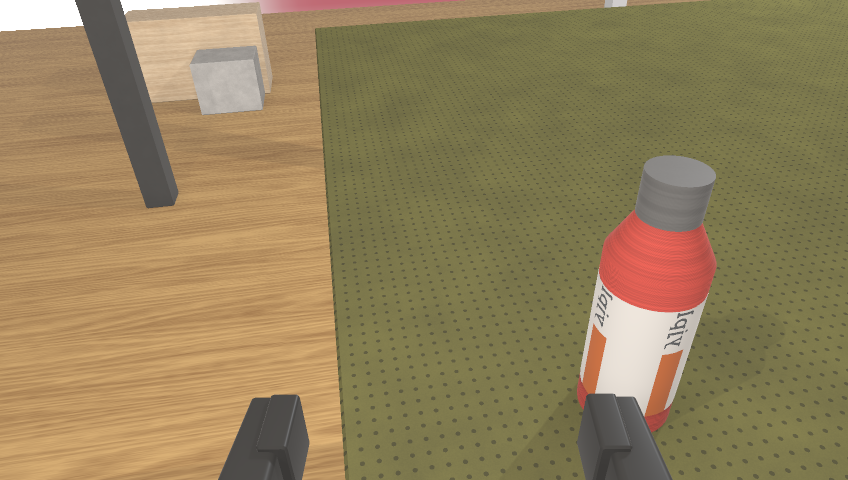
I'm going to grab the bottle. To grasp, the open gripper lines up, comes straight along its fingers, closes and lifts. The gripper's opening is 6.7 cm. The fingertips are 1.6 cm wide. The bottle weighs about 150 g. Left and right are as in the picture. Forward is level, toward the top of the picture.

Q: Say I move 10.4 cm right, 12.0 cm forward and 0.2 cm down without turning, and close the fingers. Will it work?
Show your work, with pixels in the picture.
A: Open fingertips: [606, 179] and [770, 177]
Their height above the table: 13.9 cm
Way in: clear.
The fingers overlap it by 1.1 cm from their tips.
Width at the pads: 2.6 cm
Once gripped, the pads press on it about 15° from head-on.
Weight: about 150 g
Center of mass: [642, 316]
The pads can hold that.
Answer: Yes

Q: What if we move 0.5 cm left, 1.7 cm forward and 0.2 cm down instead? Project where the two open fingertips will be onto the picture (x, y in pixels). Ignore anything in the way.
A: [297, 372] and [546, 371]

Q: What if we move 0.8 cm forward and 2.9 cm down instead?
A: [324, 461] and [561, 461]

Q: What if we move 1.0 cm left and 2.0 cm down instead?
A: [278, 468] and [533, 468]

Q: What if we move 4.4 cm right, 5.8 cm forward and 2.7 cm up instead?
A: [471, 200] and [698, 197]

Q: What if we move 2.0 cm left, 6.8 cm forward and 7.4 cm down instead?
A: [309, 402] and [472, 401]

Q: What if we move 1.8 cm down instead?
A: [315, 464] and [571, 464]

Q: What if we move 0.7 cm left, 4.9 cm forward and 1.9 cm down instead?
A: [316, 335] and [518, 334]
